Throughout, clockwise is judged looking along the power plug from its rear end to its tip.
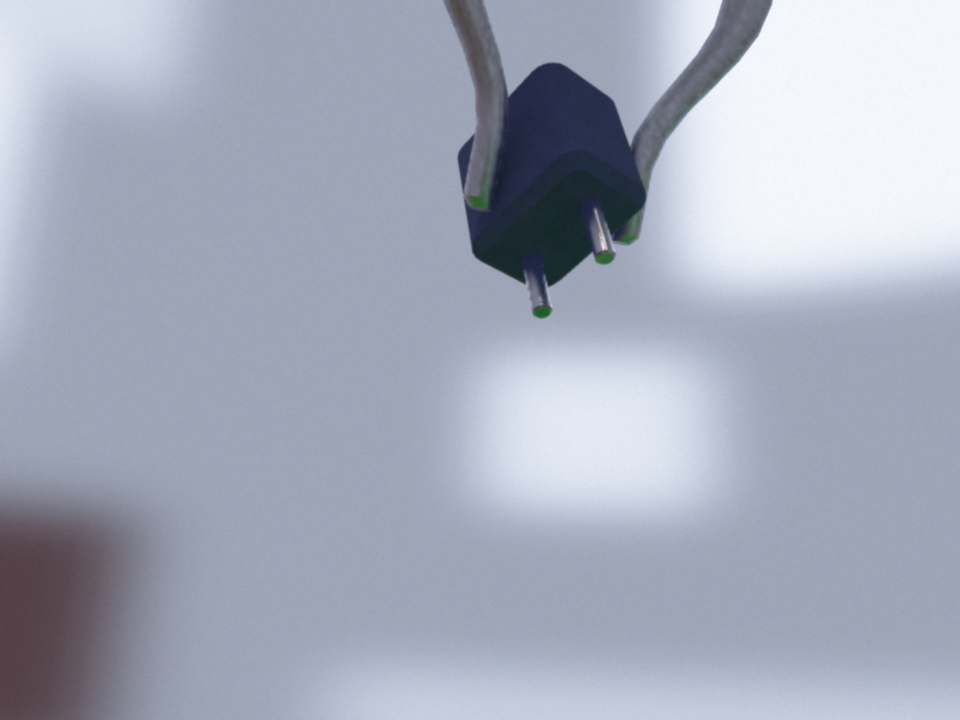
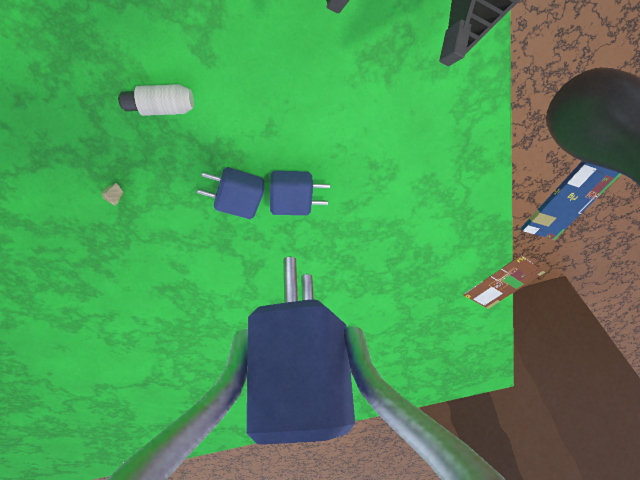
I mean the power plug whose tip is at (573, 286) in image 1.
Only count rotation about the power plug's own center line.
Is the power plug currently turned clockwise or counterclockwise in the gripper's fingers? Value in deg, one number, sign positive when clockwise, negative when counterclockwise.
-18.1
